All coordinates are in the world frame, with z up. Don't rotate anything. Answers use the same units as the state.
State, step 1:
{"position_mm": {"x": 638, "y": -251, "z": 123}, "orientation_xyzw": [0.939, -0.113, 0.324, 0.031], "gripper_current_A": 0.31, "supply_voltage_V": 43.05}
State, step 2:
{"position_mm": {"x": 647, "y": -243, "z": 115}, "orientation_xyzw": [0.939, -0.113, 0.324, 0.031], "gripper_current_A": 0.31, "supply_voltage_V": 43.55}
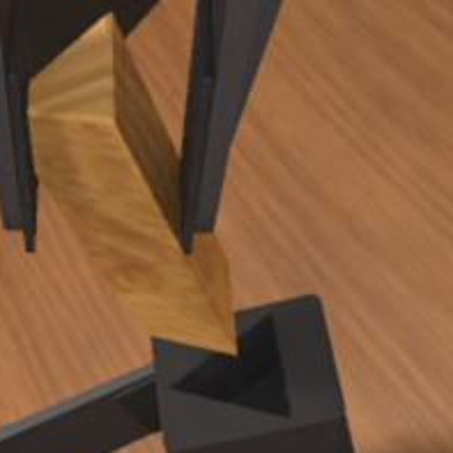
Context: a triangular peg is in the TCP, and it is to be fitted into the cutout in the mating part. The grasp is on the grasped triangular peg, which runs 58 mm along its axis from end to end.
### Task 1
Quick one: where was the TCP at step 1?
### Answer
{"x": 638, "y": -251, "z": 123}
